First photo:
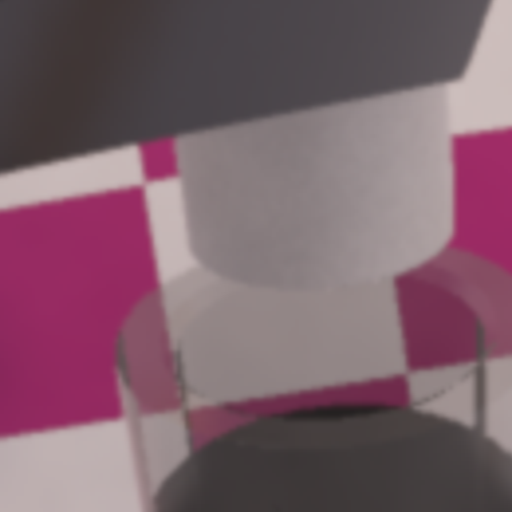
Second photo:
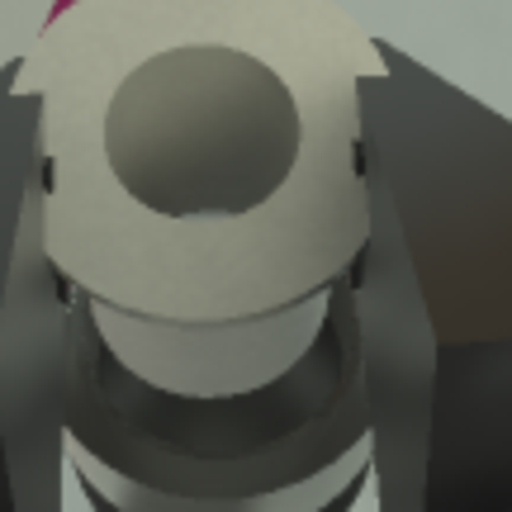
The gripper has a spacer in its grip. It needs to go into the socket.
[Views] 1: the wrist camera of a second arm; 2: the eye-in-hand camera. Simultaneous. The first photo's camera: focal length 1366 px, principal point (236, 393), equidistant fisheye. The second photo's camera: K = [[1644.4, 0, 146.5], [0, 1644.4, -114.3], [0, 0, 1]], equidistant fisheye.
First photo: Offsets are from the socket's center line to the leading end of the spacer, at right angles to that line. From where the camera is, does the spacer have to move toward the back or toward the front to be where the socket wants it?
front
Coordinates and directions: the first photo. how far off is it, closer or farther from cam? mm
farther, 0.7 mm
